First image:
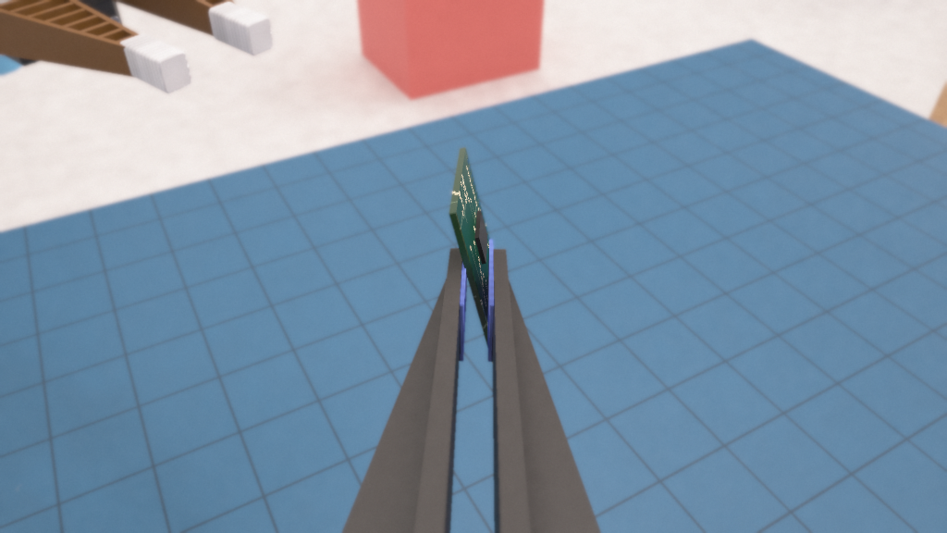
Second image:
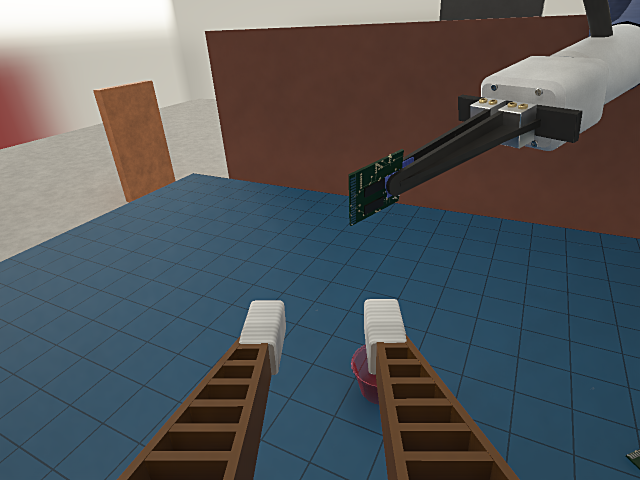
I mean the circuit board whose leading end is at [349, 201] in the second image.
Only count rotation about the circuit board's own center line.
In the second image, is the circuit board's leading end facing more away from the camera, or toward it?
Toward
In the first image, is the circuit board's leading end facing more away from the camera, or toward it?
Away
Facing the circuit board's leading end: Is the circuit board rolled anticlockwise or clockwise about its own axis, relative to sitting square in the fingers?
Clockwise
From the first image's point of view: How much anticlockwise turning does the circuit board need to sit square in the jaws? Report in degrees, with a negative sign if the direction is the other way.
-15
